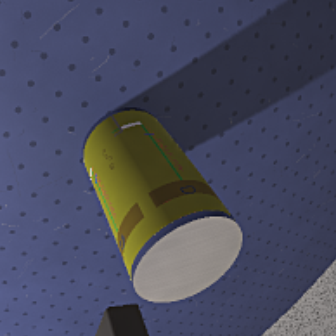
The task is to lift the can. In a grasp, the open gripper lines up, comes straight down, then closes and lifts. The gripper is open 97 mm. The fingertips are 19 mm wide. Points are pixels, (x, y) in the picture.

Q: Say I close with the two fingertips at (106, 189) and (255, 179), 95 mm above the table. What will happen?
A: It slips out as the fingers close.
